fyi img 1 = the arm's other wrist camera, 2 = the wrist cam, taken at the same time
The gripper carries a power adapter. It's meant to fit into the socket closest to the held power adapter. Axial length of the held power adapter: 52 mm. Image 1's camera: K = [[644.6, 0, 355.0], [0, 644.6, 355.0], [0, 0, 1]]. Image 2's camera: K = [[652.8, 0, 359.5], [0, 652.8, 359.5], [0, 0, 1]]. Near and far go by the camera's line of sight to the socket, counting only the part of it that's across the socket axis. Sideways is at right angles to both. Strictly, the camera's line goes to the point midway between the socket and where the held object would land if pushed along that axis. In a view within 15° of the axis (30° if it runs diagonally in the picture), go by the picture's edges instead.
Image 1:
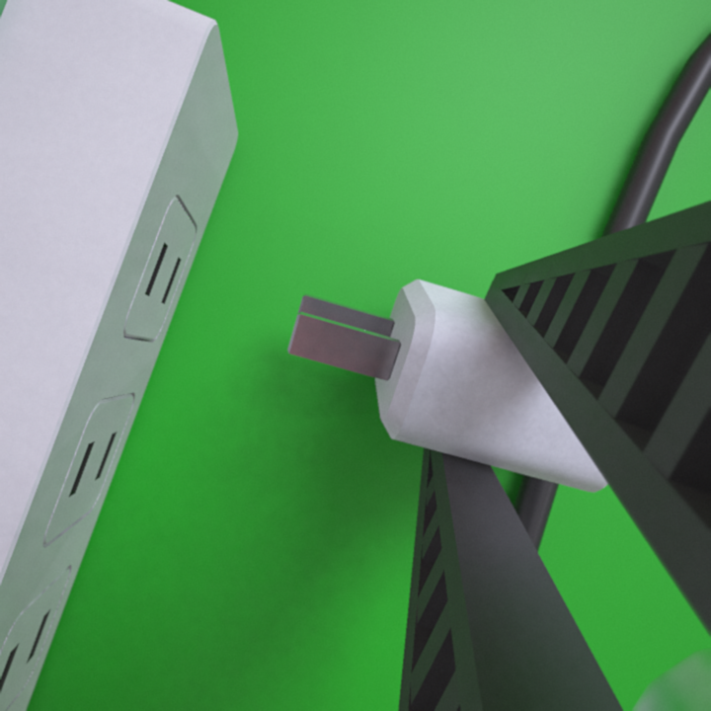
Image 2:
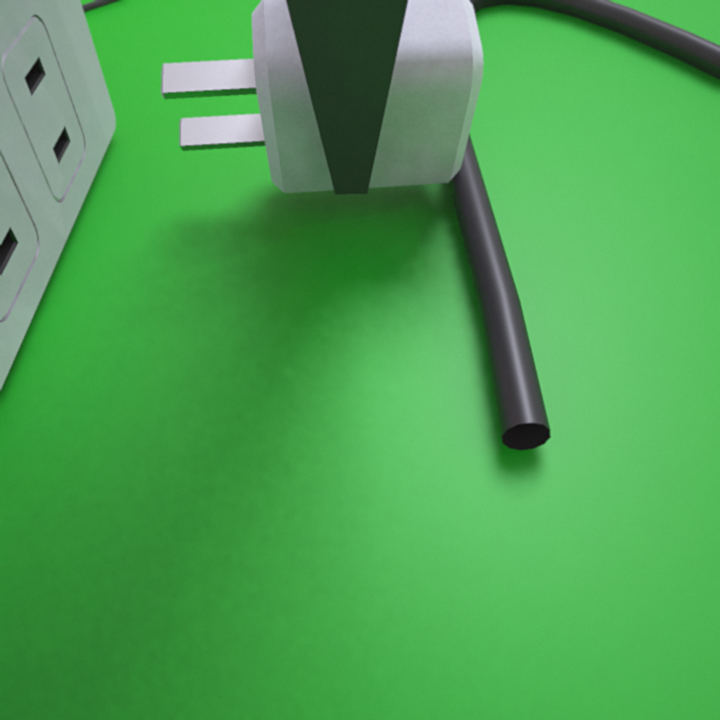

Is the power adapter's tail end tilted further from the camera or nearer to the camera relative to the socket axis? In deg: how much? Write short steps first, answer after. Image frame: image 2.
If it were straight, the power adapter would be seen about 76° from end-on
It's seen about 79° from end-on
Its tail end leans 79 - 76 = 3° further from the camera, so its tip points nearer to the camera
=> 3° further
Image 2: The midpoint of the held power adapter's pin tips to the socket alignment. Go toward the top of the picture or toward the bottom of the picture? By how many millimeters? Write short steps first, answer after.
Tip at (171, 109), socket at (49, 111)
Gap along the axis ≈ 21.3 mm
Pushed straight in, it lands at (50, 111)
Its miss has a component of 0.2 px toward the top of the picture
Scale that way ≈ 6.19 px/mm
Offset = 0.2 / 6.19 = 0.0 mm
=> 0.0 mm
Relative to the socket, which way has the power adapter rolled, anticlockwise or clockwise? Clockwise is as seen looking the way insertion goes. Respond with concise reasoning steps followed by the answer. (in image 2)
Across its tip, its midline runs from (171, 123) to (171, 95)
Matched to the socket, that would run from (169, 118) to (173, 100)
So it's rolled about 19° anticlockwise
=> anticlockwise
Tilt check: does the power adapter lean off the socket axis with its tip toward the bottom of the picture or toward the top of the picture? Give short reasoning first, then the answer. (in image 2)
Tip at (171, 109)
50 mm back along its center line: (452, 93)
If it were straight, that would be at (455, 104)
The difference has a component of 11.4 px toward the top of the picture
At about 6.04 px/mm, that's 11.4 / 6.04 = 1.9 mm
Its tail end leans asin(1.9 / 50) = 2° that way, so its tip points toward the bottom of the picture
=> down
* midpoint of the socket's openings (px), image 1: (164, 275)
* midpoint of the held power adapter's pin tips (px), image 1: (295, 321)
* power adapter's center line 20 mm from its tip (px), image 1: (415, 355)
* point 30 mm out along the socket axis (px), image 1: (346, 341)
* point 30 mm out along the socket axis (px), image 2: (220, 108)
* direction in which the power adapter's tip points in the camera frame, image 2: [-1.00, 0.08, -0.05]
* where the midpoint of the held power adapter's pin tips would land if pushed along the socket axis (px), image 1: (165, 273)
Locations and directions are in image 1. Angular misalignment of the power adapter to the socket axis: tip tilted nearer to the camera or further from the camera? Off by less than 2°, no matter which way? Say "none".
none
